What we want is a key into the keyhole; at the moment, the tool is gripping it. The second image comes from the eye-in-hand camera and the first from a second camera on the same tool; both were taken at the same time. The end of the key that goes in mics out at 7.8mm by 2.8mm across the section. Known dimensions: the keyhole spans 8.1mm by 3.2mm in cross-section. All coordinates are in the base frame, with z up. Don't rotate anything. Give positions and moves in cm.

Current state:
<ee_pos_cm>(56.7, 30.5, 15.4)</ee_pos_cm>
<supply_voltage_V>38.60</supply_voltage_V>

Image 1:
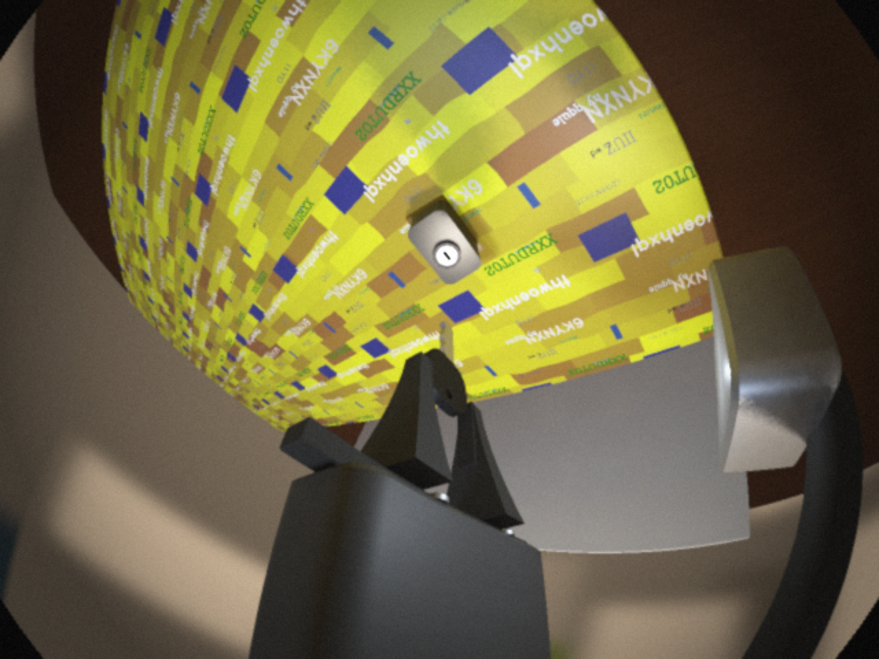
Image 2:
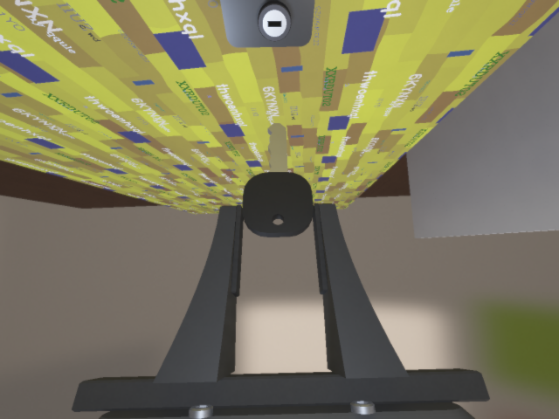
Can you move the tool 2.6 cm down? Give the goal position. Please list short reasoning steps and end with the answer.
Now at (56.7, 30.5, 15.4)
Move by (0.0, 0.0, -2.6)
x: 56.7 + 0.0 = 56.7
y: 30.5 + 0.0 = 30.5
z: 15.4 - 2.6 = 12.8
Answer: (56.7, 30.5, 12.8)
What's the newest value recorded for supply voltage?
38.60 V
